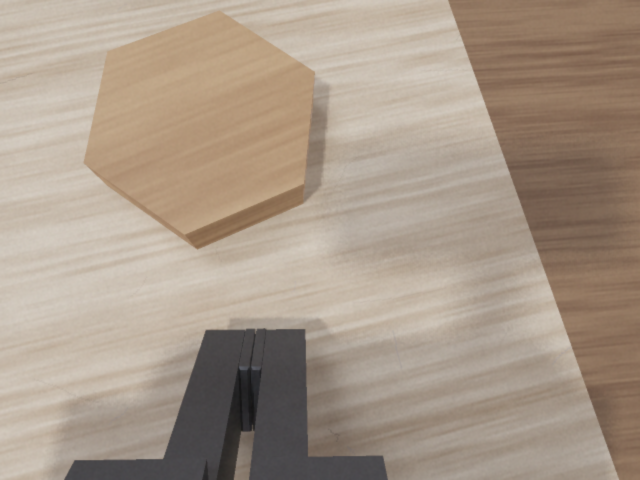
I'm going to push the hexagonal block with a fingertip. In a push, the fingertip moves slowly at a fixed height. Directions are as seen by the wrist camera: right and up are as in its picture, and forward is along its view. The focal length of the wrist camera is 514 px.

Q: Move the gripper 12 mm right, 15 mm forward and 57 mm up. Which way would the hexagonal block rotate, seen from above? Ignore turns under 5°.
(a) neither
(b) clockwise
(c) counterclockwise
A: c

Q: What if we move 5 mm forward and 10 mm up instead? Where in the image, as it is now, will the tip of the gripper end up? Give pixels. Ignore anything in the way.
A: (259, 314)
